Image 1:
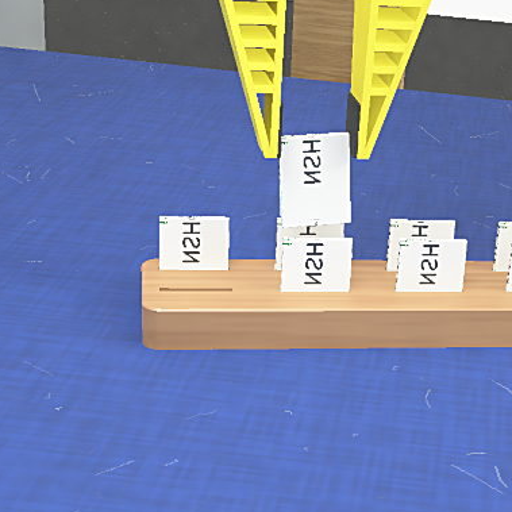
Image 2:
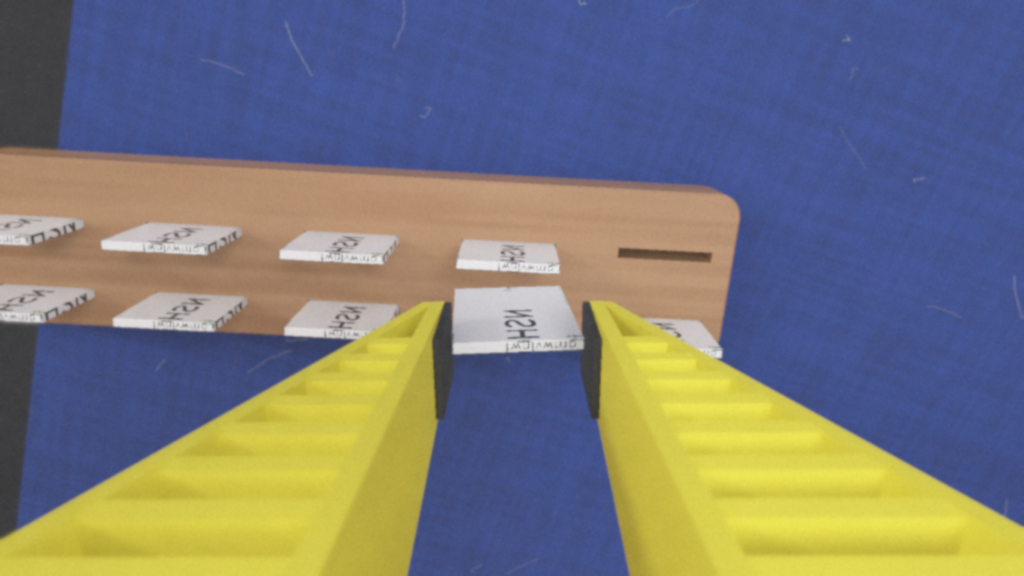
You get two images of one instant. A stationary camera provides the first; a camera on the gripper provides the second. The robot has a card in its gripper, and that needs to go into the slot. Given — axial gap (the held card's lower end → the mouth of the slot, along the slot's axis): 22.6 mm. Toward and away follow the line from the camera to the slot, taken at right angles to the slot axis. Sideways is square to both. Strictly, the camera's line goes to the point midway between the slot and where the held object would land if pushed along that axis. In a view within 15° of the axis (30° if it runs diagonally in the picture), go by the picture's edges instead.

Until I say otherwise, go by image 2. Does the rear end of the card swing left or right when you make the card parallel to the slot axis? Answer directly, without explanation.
Left
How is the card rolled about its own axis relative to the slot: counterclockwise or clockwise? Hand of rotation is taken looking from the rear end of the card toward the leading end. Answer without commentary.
Counterclockwise
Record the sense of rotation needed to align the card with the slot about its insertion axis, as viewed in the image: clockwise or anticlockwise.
clockwise
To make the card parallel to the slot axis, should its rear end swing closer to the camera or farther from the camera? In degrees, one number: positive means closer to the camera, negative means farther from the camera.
2
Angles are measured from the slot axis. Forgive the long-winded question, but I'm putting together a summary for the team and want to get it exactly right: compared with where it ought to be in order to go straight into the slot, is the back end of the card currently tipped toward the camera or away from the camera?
Away
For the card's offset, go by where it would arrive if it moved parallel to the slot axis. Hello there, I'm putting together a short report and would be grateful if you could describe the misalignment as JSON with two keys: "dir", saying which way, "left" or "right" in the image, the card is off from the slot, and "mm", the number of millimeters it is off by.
{"dir": "left", "mm": 39}
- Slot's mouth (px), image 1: [196, 289]
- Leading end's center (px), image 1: [315, 224]
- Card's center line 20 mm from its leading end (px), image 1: [314, 169]
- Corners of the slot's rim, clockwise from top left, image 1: [159, 288], [232, 288], [232, 291], [159, 291]
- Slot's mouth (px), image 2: [664, 255]
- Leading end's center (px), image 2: [507, 291]
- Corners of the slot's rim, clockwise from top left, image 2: [618, 247], [712, 252], [710, 262], [617, 257]
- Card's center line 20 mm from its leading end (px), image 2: [513, 323]
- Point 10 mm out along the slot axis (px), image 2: [674, 265]
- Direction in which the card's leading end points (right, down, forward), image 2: [-0.07, -0.31, 0.95]
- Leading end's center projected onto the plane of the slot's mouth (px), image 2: [508, 265]
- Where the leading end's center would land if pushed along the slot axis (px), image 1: [312, 284]
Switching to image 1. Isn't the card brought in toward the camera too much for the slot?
No
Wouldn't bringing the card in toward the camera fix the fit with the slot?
Yes
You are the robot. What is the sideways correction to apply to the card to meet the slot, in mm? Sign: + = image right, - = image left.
-40 mm
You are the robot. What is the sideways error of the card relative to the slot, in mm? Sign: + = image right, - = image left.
+40 mm
